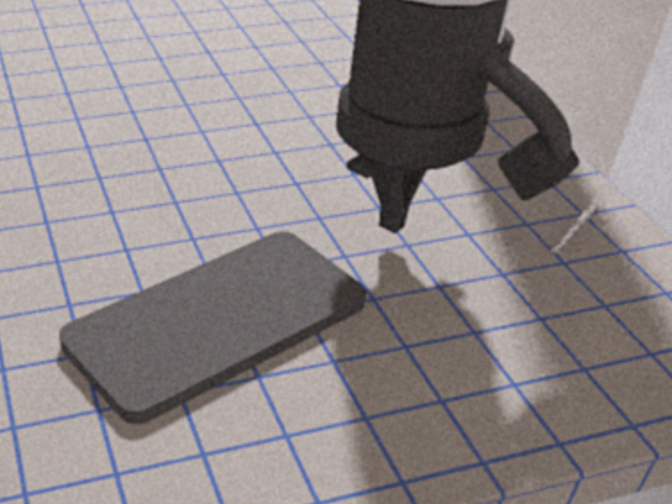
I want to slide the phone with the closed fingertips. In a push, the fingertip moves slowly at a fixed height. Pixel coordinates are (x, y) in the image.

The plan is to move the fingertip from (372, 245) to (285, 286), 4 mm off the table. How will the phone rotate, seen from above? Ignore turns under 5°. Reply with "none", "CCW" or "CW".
none
